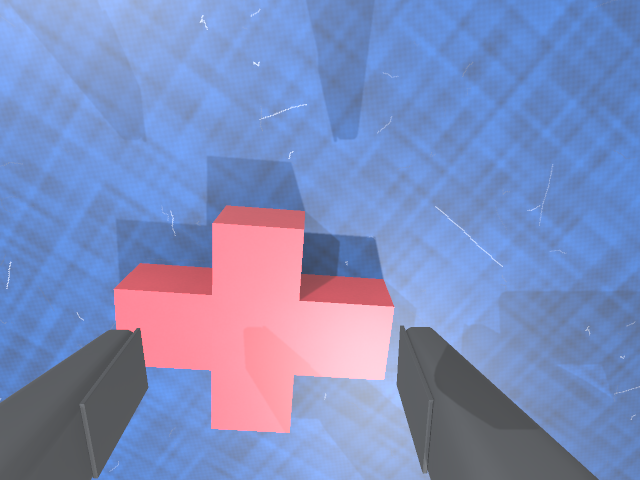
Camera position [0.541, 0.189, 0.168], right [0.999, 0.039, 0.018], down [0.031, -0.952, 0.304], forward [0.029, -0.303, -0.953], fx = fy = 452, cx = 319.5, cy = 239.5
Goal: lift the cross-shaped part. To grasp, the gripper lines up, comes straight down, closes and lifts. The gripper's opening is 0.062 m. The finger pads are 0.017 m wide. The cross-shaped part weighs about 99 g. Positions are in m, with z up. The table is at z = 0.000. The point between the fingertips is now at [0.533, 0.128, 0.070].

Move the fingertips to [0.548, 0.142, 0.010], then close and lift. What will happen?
A finger hits the cross-shaped part on the way in.

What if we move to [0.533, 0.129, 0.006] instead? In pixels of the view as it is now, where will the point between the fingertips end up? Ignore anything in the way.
[286, 262]

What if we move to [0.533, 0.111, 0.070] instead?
[271, 416]

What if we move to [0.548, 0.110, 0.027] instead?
[325, 333]

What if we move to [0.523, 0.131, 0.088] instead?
[213, 392]

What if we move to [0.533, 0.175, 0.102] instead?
[256, 194]

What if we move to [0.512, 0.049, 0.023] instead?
[228, 464]

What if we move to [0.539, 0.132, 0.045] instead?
[300, 298]
